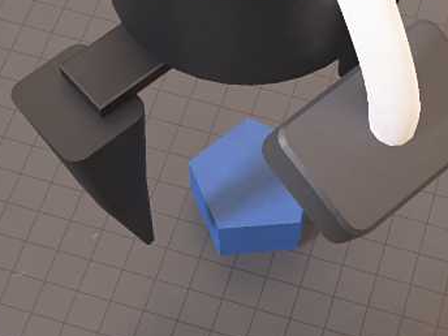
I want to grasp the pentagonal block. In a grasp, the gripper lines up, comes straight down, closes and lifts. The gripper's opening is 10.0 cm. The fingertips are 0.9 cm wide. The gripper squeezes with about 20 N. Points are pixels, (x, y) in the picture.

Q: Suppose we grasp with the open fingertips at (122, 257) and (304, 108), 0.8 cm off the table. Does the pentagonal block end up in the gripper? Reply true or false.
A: true
